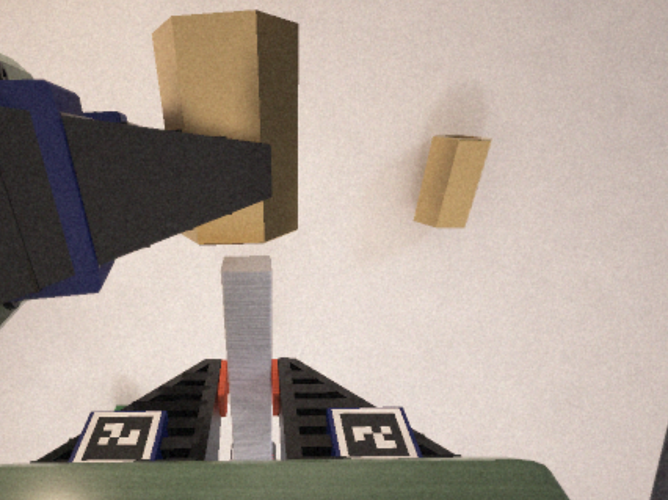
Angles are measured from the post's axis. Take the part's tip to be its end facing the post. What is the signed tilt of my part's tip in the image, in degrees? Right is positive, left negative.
2°
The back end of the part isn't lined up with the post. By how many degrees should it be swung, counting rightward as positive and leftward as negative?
+2°
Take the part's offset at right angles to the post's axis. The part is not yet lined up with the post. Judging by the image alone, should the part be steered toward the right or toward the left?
Toward the right
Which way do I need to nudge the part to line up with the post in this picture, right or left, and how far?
Right, 1.8 mm
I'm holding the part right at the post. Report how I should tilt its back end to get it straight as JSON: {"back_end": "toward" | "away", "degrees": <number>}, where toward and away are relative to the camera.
{"back_end": "toward", "degrees": 3}
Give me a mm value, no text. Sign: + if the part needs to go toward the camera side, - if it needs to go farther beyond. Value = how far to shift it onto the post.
-5.3
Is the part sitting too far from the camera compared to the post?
No
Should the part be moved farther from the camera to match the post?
Yes
